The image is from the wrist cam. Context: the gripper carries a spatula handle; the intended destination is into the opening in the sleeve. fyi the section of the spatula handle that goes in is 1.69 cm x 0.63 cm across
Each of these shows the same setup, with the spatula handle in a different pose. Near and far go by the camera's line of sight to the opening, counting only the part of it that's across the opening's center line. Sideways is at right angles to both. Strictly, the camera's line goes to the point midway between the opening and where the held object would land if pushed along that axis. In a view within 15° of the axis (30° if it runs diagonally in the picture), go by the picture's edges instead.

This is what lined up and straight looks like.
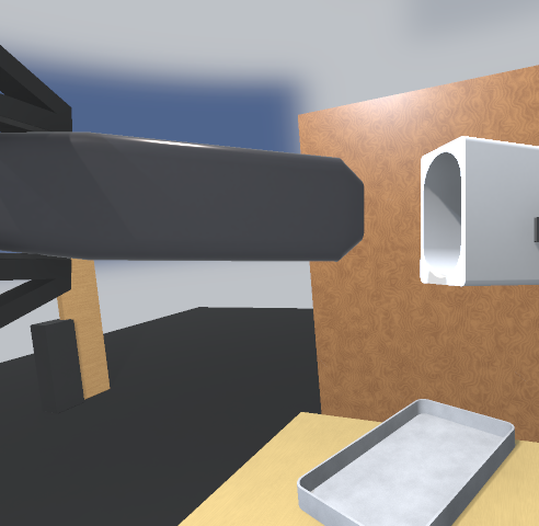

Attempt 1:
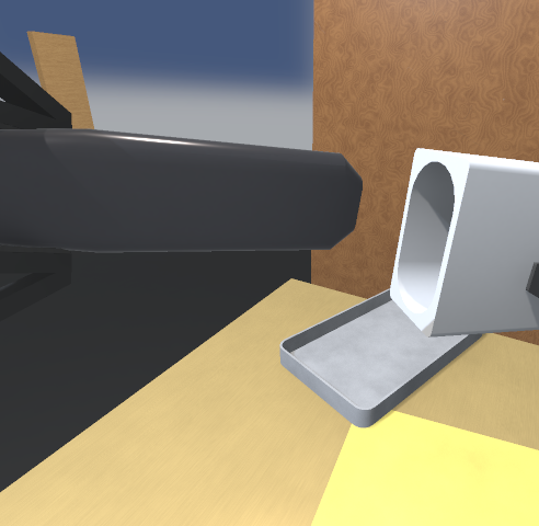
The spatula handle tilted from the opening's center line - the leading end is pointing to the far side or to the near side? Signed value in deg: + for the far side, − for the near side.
+4.3
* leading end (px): (354, 204)
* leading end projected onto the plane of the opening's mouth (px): (384, 206)
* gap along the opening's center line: 5.6 mm

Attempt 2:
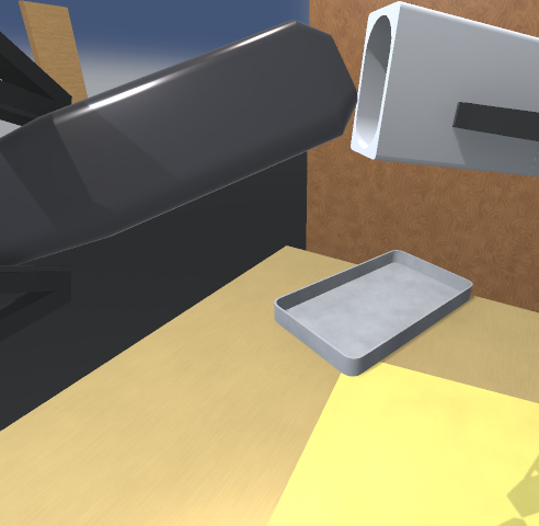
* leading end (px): (342, 69)
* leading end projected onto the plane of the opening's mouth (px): (407, 81)
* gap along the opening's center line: 10.5 mm

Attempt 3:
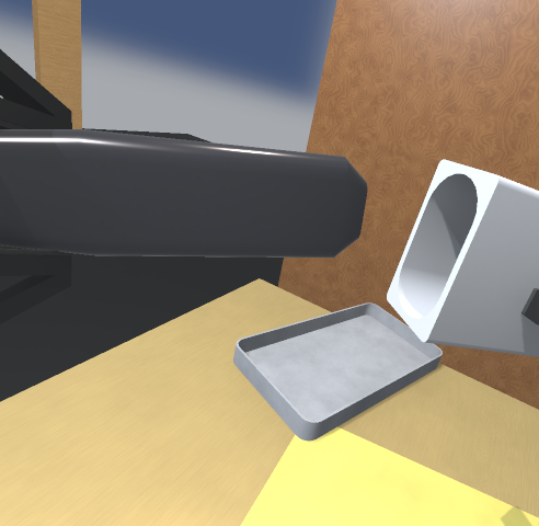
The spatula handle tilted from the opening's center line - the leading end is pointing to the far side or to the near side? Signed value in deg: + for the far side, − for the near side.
-2.3
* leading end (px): (360, 210)
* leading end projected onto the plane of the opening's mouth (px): (400, 221)
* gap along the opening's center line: 8.0 mm

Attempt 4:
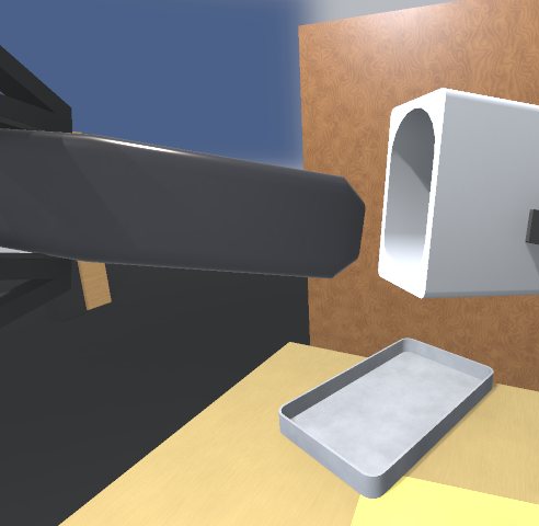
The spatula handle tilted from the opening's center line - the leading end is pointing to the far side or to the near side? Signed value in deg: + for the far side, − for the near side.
+0.2
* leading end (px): (358, 231)
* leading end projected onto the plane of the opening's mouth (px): (366, 231)
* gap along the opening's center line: 1.4 mm

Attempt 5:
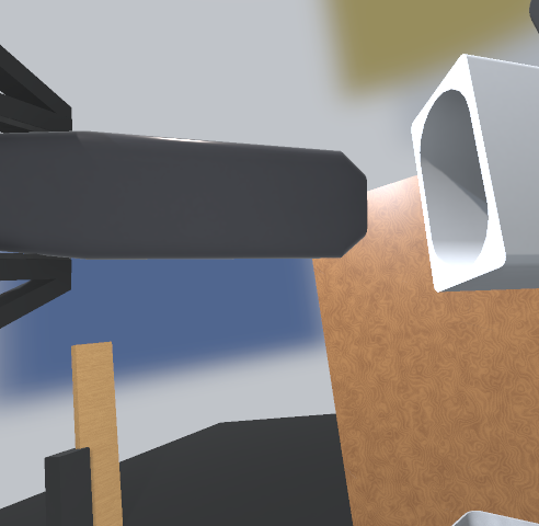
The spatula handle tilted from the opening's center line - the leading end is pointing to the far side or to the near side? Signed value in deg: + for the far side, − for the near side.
0.0
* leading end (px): (363, 205)
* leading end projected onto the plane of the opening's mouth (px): (390, 206)
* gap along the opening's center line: 4.7 mm

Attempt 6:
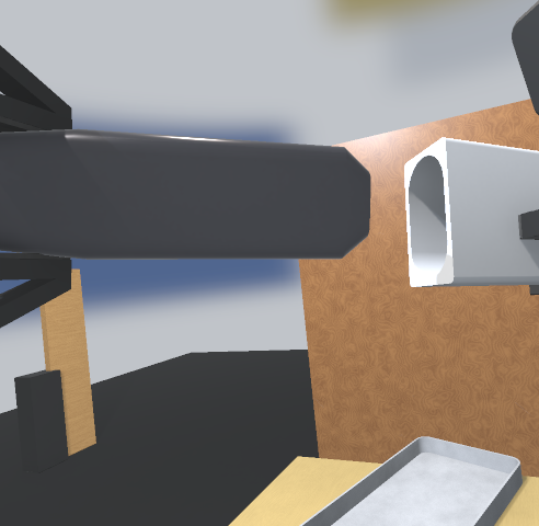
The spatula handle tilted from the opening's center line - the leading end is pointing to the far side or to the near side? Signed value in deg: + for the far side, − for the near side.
-7.0
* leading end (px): (366, 204)
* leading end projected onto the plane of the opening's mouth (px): (445, 209)
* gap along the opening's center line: 14.4 mm

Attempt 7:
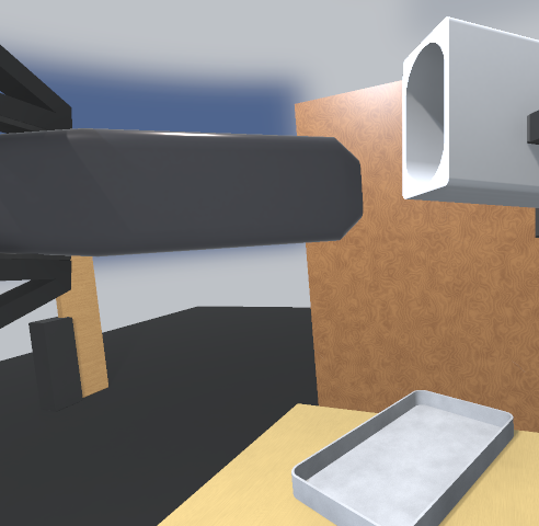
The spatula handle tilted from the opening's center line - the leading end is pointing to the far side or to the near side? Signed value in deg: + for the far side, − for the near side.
+2.7
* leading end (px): (357, 189)
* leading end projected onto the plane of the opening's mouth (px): (405, 192)
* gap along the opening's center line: 9.2 mm
